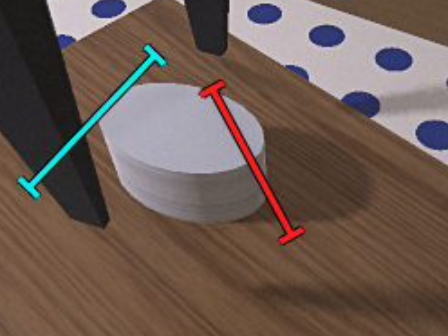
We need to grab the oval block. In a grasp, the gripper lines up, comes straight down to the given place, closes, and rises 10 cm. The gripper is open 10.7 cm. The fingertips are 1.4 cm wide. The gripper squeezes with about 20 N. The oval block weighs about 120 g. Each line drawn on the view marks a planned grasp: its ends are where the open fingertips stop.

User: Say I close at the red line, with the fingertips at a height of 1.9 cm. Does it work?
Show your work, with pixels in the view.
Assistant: Open fingertips: (212, 88) and (291, 235)
Way in: clear.
The fingers overlap it by 1.9 cm from their tips.
They meet a corner or a slope.
That's too steep for friction to hold.
Answer: No.
